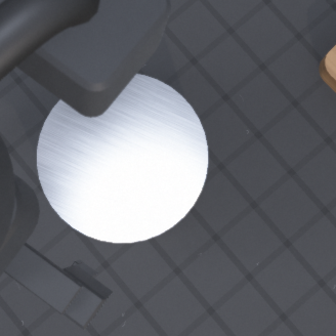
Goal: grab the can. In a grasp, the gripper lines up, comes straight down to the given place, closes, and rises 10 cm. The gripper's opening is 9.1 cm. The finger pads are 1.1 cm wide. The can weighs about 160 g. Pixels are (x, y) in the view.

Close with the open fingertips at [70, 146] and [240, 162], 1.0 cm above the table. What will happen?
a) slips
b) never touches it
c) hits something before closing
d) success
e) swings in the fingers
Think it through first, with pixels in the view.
Way in: a finger hits the can at [59, 149].
Answer: c
